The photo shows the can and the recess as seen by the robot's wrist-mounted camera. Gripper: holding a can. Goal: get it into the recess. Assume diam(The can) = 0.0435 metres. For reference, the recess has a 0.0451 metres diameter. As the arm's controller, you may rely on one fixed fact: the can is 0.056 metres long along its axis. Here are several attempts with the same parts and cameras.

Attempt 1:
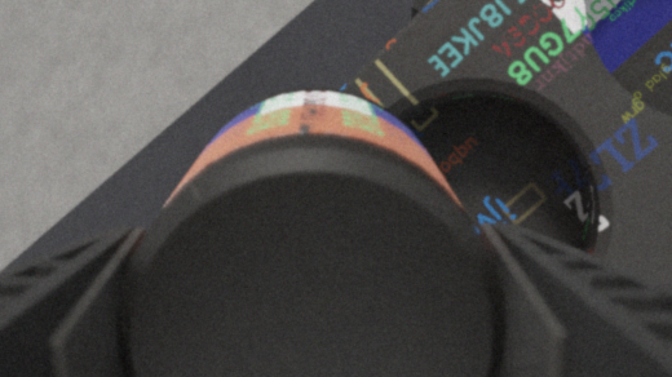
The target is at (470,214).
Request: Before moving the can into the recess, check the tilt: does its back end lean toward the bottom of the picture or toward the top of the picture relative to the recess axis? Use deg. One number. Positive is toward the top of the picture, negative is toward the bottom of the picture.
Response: -10
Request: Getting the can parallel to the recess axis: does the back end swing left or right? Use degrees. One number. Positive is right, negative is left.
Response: -14
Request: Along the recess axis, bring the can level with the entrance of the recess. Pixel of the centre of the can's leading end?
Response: (326,203)
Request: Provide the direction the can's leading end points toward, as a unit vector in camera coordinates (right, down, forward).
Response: [-0.04, -0.26, 0.96]
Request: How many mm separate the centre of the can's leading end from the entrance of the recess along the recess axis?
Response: Hard to tell from nearly end-on: roughly 0 to 16 mm. A side view would help.

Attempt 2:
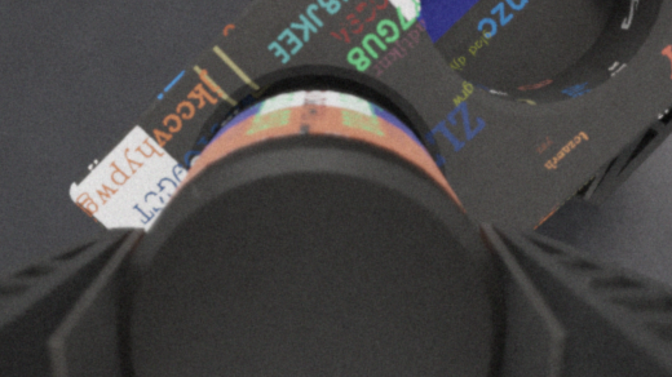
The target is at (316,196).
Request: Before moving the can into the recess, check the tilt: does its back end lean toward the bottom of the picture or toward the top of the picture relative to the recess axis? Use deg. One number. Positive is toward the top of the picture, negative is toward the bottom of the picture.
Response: 0
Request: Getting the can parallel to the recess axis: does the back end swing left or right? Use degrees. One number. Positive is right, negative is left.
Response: 0
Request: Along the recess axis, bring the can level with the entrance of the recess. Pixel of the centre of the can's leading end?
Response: (316,196)
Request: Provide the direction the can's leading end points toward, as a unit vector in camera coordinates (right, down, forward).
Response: [-0.04, -0.26, 0.96]
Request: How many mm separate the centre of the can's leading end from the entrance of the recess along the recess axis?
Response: Hard to tell from nearly end-on: roughly 1 to 16 mm. A side view would help.

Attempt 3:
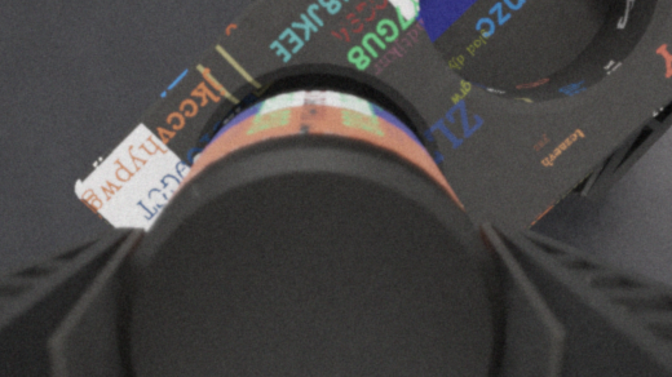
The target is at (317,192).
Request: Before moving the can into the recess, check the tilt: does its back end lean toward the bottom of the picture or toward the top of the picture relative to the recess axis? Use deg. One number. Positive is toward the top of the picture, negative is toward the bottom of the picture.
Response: 0
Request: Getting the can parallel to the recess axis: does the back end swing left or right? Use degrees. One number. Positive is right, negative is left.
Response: 0
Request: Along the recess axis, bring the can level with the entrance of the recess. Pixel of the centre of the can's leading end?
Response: (316,192)
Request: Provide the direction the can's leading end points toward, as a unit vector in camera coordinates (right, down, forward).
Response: [-0.04, -0.26, 0.96]
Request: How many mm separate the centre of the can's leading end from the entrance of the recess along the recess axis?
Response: Hard to tell from nearly end-on: roughly 3 to 19 mm. A side view would help.

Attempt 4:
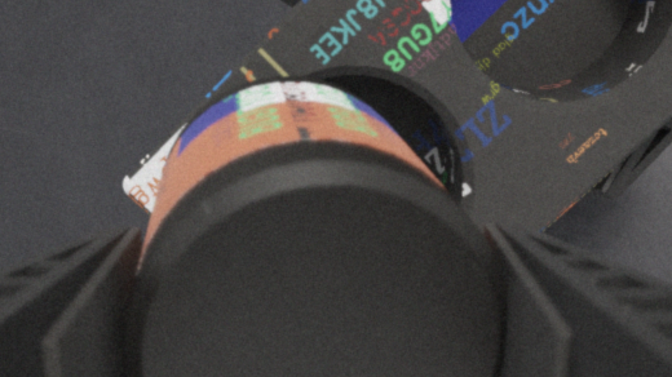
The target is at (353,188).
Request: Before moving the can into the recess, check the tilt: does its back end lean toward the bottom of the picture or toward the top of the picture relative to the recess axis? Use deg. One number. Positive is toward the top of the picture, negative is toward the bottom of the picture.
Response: -4
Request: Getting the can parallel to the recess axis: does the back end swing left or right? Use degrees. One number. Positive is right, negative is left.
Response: -7
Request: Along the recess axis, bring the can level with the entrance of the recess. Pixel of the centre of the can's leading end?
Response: (290,172)
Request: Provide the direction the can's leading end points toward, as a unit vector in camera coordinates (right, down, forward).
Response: [-0.16, -0.32, 0.94]
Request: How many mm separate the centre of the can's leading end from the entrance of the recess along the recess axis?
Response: Hard to tell from nearly end-on: roughly 10 to 27 mm. A side view would help.

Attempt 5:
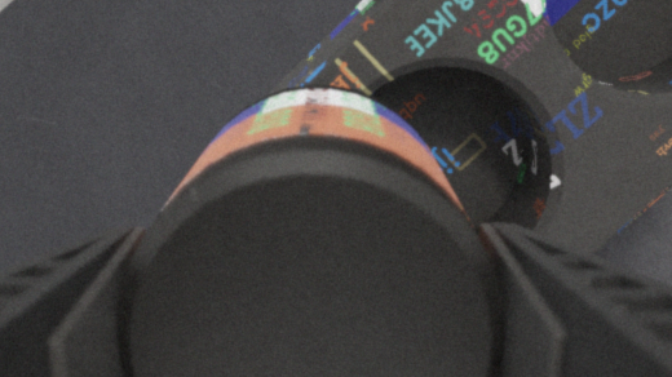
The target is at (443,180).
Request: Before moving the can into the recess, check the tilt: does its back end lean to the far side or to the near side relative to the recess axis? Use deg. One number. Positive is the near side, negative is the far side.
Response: 0
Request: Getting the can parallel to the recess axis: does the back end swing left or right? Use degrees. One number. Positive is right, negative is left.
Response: +1
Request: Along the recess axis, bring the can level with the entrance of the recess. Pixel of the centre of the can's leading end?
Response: (319,180)
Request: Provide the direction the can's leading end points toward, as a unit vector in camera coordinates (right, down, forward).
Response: [-0.02, -0.27, 0.96]
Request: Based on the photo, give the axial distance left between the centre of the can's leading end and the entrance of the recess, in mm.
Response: 17.7 mm

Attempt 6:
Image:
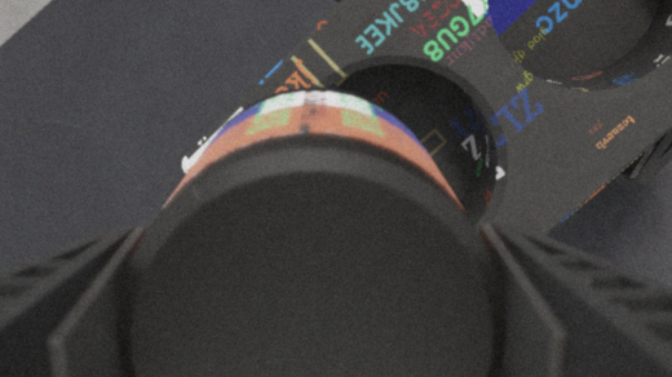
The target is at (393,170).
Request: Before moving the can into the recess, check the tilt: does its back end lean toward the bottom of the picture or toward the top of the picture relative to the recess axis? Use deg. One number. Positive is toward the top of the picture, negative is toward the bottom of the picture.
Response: 0
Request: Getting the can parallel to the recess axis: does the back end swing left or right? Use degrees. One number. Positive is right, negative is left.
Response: -3
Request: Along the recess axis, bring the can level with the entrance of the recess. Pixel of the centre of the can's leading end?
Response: (324,169)
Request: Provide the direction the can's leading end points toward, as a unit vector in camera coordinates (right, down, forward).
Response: [-0.04, -0.26, 0.96]
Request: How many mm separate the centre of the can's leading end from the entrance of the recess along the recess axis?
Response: Hard to tell from nearly end-on: roughly 22 to 40 mm. A side view would help.

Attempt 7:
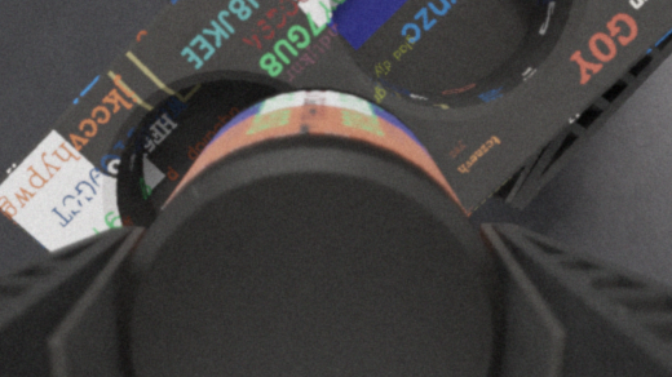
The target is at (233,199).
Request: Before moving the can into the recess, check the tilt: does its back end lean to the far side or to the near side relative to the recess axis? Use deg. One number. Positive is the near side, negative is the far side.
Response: 0
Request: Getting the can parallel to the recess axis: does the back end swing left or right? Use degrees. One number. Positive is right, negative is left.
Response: 0
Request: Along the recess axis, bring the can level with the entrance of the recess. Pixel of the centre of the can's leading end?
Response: (316,193)
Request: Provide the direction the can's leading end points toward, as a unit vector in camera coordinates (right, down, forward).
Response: [-0.04, -0.26, 0.96]
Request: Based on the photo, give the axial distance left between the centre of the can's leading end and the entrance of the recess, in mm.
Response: 10.2 mm

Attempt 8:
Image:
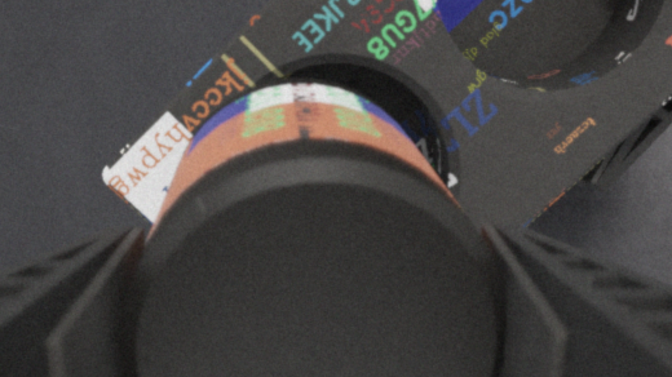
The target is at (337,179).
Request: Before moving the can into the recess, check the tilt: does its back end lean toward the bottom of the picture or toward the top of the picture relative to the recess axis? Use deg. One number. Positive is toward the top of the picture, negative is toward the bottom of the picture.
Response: -3
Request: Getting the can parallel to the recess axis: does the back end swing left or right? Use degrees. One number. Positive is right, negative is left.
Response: -4
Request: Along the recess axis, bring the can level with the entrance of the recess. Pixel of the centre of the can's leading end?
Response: (302,177)
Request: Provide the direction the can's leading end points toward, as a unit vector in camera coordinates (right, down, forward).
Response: [-0.10, -0.30, 0.95]
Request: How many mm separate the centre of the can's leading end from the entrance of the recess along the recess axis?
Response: Hard to tell from nearly end-on: roughly 8 to 25 mm. A side view would help.
